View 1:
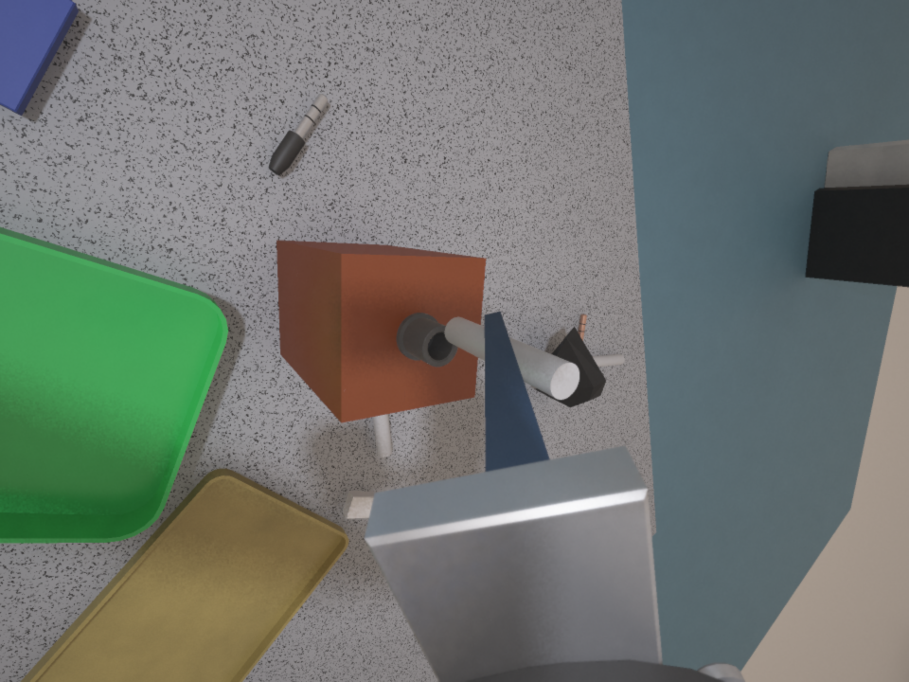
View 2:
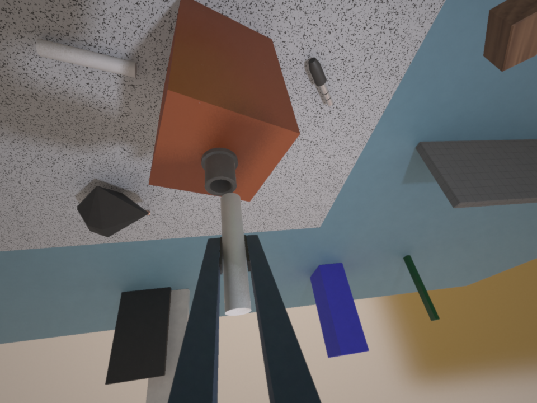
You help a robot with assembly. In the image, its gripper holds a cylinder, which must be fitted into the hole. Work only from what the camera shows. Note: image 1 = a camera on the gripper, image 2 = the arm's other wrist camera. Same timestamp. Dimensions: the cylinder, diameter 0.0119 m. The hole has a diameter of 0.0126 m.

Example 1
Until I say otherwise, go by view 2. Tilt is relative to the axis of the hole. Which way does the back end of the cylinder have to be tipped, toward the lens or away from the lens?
Away from the lens
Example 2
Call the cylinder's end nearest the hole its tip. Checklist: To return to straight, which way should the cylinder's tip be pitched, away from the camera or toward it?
The tip should be pitched 3.5° toward the camera.
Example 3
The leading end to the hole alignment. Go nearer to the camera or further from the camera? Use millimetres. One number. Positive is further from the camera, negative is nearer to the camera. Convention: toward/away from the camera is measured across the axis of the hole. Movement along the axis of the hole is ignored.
-7.4
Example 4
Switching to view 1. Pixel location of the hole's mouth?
(441, 346)
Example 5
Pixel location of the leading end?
(456, 330)
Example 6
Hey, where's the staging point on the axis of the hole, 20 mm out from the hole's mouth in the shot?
(468, 359)
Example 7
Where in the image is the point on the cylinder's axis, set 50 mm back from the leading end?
(533, 366)
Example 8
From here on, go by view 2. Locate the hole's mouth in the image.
(220, 187)
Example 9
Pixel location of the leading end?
(230, 199)
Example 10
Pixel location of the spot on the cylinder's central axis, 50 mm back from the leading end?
(236, 280)
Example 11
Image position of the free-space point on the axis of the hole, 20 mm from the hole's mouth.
(221, 216)
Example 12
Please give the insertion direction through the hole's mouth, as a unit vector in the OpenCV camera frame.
[-0.13, -0.83, 0.55]
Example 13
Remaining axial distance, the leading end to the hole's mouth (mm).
3.5 mm
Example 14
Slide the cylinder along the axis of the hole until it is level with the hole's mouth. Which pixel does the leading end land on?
(230, 194)
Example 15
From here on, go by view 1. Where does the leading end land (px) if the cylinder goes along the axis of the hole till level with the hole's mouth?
(452, 328)
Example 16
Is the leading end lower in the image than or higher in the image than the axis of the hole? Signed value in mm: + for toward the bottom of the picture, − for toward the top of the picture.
-9.0
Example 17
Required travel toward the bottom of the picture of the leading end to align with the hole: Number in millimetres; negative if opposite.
9.0
